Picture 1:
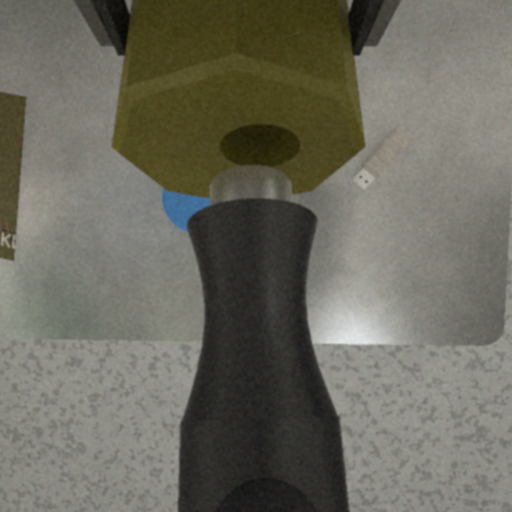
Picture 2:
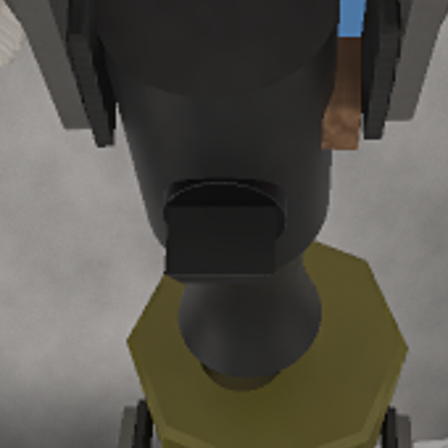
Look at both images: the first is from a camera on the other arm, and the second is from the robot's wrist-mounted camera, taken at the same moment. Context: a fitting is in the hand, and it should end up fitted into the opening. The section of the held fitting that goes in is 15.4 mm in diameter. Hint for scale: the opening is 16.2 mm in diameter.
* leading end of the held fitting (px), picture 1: [250, 184]
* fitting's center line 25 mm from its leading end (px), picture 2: [243, 259]
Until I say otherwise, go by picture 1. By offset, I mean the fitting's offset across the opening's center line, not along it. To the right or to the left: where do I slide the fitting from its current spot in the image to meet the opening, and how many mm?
To the right, 1.9 mm
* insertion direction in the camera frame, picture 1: [0.00, -0.92, 0.40]
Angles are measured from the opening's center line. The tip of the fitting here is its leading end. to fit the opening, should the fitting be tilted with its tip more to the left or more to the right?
right
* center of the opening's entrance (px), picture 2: [242, 350]
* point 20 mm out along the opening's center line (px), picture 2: [239, 296]
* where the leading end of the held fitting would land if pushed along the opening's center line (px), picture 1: [250, 143]
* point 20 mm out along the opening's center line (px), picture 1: [261, 241]
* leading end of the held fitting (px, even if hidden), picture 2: [252, 335]
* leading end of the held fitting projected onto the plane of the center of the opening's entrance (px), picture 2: [252, 358]
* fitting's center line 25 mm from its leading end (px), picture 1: [255, 317]
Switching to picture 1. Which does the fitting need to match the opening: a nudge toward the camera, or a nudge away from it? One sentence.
It needs a nudge away from the camera.
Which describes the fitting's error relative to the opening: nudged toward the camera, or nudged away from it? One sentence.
It's nudged toward the camera.
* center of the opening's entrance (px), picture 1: [259, 147]
